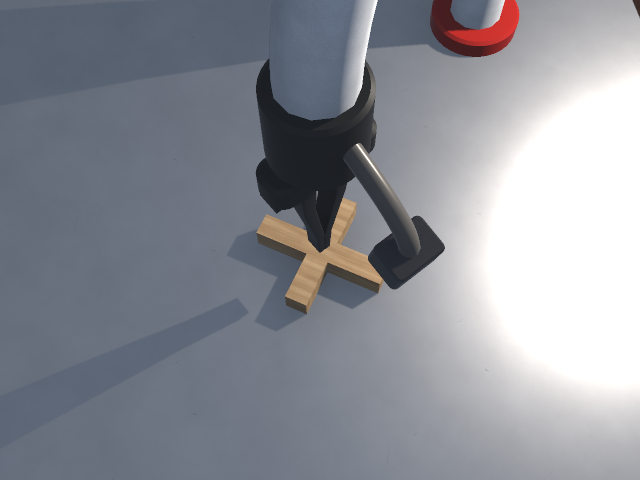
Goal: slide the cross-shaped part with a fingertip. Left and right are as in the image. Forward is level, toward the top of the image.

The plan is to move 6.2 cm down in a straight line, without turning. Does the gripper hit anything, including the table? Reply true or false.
true
